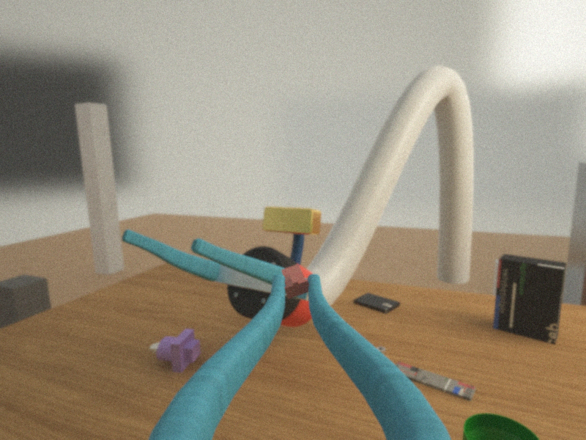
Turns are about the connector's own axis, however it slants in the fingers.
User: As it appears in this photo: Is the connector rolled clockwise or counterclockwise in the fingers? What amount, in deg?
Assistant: 17° counterclockwise

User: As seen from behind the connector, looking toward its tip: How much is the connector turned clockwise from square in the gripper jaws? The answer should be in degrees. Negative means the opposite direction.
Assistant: -17

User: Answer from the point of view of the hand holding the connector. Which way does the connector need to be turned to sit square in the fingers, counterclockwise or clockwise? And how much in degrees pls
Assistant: 17° clockwise

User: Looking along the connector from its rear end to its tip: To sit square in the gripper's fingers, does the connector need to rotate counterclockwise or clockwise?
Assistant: Clockwise

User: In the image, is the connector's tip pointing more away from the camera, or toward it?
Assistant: Away
